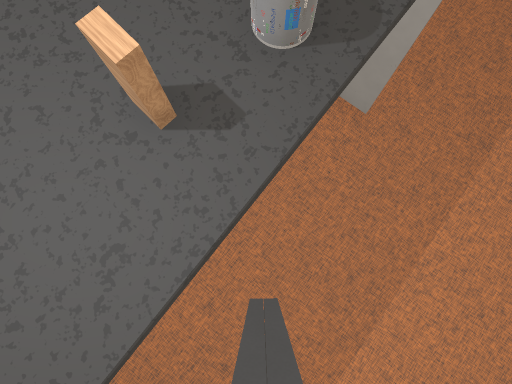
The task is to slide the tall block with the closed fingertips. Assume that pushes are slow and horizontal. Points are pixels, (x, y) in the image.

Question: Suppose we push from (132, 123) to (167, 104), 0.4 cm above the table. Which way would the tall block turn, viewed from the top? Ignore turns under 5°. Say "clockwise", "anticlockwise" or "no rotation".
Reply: anticlockwise
